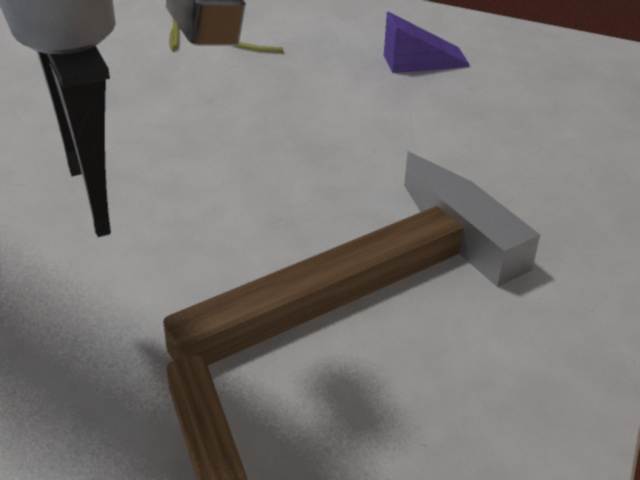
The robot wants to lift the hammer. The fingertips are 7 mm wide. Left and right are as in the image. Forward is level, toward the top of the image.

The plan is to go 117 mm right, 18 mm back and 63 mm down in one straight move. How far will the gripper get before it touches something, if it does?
All the way
